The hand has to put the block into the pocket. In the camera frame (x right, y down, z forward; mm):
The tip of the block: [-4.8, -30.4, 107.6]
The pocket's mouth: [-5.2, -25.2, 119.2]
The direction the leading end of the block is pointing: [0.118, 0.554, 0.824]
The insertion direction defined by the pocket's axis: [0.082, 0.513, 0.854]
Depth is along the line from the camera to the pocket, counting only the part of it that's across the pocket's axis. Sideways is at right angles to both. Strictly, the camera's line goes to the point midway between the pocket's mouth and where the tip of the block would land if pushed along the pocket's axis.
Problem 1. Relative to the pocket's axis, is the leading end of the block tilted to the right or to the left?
right

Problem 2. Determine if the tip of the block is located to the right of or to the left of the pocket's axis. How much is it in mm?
1.2 mm right

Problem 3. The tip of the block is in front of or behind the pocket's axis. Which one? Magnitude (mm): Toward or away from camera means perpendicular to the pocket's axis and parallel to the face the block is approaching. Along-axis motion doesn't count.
1.7 mm in front

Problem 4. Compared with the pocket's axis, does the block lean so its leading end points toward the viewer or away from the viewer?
toward
